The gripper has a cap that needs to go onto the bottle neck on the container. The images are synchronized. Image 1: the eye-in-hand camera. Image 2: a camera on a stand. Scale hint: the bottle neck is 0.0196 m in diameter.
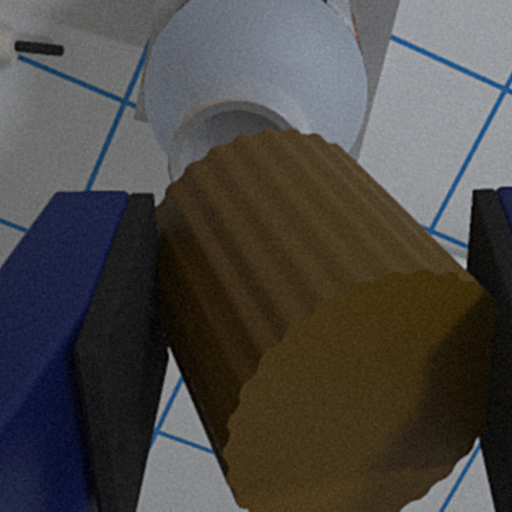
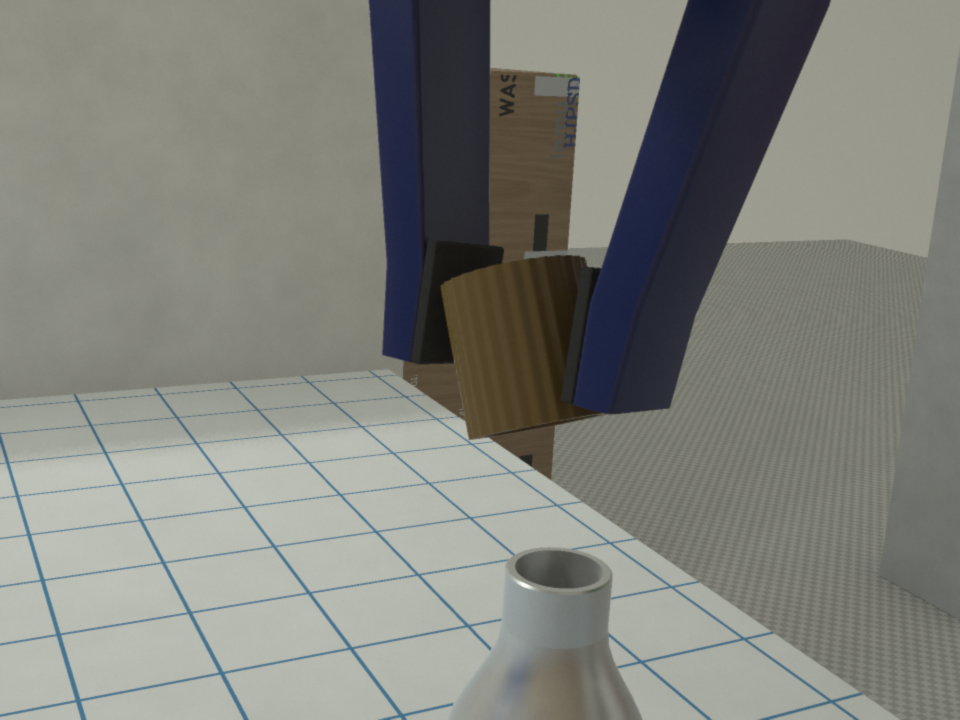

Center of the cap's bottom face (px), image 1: (262, 239)
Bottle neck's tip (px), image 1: (238, 165)
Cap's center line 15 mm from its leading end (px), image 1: (317, 319)
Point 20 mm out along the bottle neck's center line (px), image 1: (223, 226)
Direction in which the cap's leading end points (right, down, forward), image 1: [-0.44, -0.36, 0.82]
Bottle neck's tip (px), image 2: (558, 568)
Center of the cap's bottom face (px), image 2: (542, 425)
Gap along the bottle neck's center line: 26 mm
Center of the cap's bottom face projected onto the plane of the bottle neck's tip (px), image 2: (532, 562)
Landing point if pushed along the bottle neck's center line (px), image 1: (274, 157)

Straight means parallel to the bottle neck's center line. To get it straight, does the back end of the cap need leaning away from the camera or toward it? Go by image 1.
Toward the camera

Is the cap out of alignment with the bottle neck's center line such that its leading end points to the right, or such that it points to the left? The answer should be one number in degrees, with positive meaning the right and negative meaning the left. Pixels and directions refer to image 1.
-24

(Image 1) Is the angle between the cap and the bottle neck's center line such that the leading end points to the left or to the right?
Left

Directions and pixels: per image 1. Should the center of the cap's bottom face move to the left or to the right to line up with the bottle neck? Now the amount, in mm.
5 mm left

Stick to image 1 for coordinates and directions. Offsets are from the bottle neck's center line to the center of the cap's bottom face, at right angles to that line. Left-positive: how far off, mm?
-5 mm

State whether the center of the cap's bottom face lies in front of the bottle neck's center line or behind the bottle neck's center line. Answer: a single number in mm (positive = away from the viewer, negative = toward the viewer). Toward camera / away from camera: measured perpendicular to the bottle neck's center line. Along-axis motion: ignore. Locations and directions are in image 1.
-2

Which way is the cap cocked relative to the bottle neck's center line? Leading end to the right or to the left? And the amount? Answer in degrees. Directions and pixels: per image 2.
15 degrees right

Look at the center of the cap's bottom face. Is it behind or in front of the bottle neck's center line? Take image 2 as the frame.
Behind

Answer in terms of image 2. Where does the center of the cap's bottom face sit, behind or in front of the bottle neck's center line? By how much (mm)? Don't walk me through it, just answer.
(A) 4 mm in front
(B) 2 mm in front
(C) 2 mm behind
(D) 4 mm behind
C

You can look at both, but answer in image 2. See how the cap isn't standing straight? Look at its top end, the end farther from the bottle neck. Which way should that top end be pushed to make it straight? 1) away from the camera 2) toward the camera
2

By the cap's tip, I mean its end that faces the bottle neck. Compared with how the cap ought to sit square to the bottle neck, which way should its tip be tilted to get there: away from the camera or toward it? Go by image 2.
Away from the camera
